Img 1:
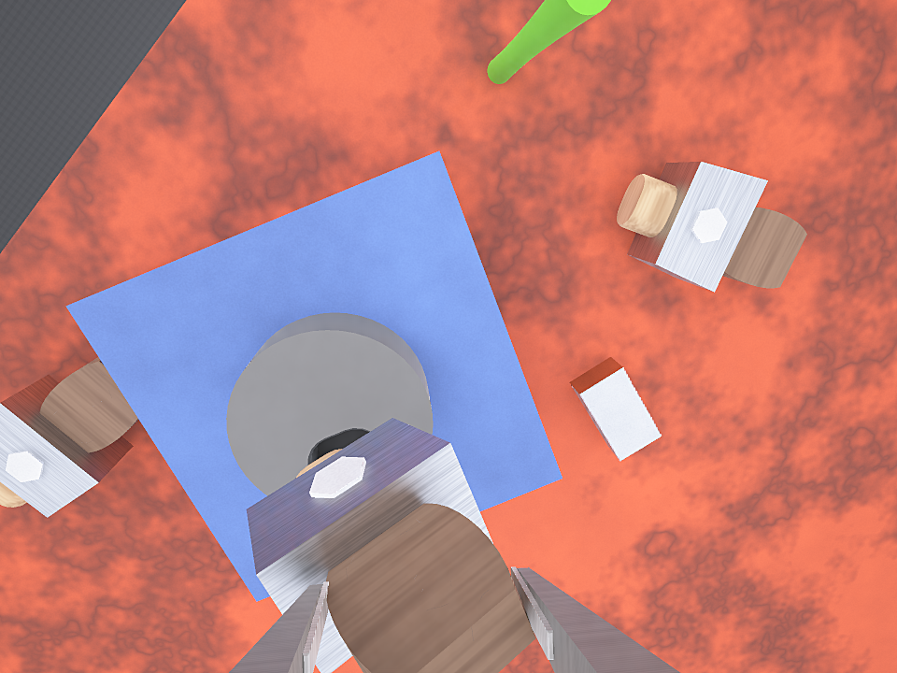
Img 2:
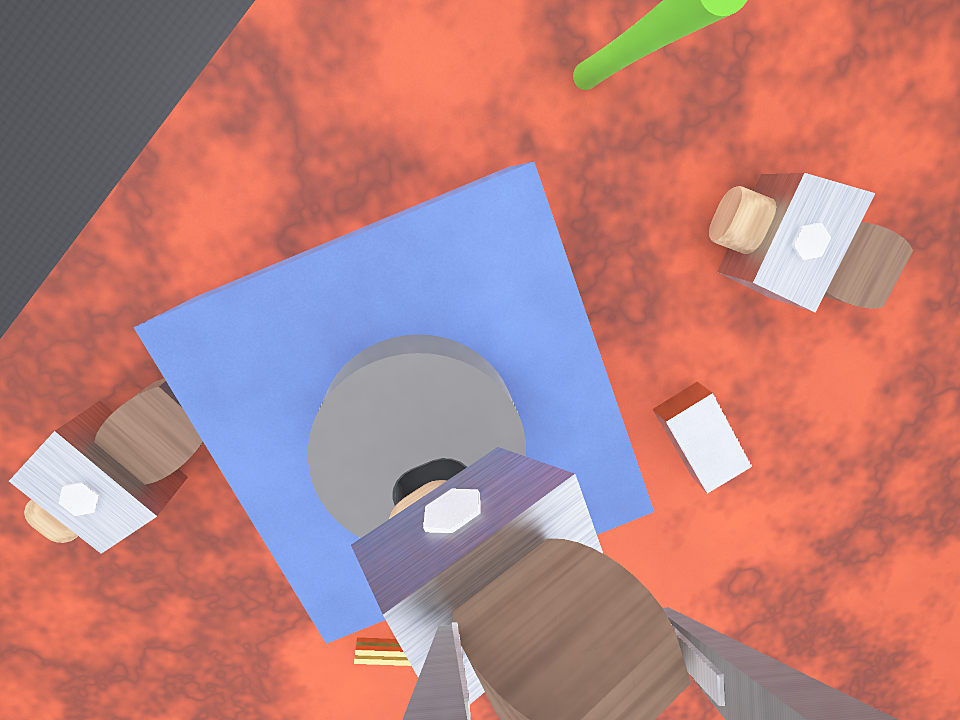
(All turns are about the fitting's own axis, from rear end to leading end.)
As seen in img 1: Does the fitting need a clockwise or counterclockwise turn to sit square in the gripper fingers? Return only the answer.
clockwise
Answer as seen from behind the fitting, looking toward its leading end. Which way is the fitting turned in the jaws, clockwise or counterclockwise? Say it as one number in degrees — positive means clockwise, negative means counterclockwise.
-22
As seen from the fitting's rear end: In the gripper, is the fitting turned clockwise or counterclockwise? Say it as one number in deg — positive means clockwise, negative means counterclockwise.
-22
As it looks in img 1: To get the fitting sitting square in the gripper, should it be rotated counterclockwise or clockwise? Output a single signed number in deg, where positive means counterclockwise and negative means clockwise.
-22
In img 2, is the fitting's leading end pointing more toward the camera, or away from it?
away
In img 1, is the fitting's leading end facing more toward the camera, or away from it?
away
